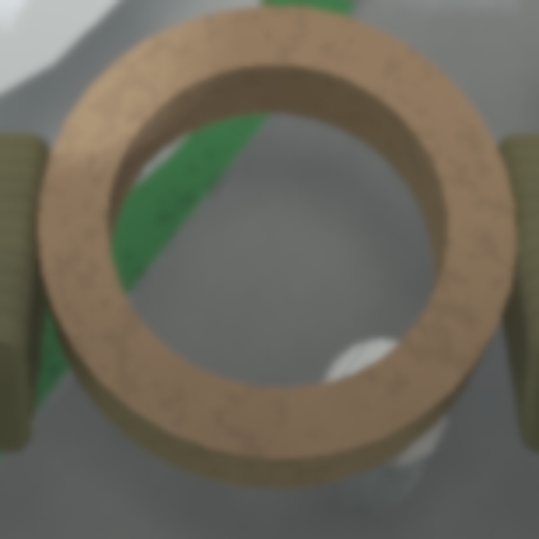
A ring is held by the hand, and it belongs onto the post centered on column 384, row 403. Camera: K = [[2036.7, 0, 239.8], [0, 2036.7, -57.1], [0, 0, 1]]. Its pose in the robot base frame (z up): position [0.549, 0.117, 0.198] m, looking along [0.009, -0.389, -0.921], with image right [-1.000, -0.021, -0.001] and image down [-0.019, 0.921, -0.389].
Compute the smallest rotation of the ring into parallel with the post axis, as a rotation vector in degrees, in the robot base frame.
[-5, 2, 0]
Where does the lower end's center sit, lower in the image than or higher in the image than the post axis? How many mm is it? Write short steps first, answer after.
Lower end at (271, 262), post at (384, 403)
Gap along the axis ≈ 1.4 mm
Pushed straight on, it lands at (271, 268)
Its miss has a component of 134.4 px up in the image
Scale that way ≈ 17.35 px/mm
Offset = 134.4 / 17.35 = 7.7 mm
=> Higher, 7.7 mm
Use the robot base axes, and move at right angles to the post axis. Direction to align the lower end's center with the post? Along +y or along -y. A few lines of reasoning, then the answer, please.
Move right ≈ 6.3 mm, along [-1.00, -0.02, 0.00]
Move down in the image ≈ 7.7 mm, along [-0.02, 1.00, 0.00]
y: 6.3 × -0.02 + 7.7 × 1.0 = 7.6 mm
=> +y
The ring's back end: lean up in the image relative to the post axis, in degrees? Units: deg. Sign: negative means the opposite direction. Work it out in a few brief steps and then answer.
Lower end at (271, 262)
10 mm back along its center line: (280, 200)
If it were straight, that would be at (274, 216)
The difference has a component of 17.0 px up in the image
At about 18.3 px/mm, that's 17.0 / 18.3 = 0.9 mm
Its back end leans asin(0.9 / 10) = 5° that way, so its lower end points down in the image
=> +5
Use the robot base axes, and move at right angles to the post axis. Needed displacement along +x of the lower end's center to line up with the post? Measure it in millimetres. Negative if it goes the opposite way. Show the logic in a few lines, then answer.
Move right ≈ 6.3 mm, along [-1.00, -0.02, 0.00]
Move down in the image ≈ 7.7 mm, along [-0.02, 1.00, 0.00]
x: 6.3 × -1.0 + 7.7 × -0.02 = -6.5 mm
=> -6.5
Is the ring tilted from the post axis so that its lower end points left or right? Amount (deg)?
Left, 2 degrees
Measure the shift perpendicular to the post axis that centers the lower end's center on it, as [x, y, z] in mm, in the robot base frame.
[-6.5, 7.6, 0.0]
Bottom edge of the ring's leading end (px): (274, 490)
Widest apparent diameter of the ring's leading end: 452 px
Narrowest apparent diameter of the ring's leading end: 429 px
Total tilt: 6 degrees
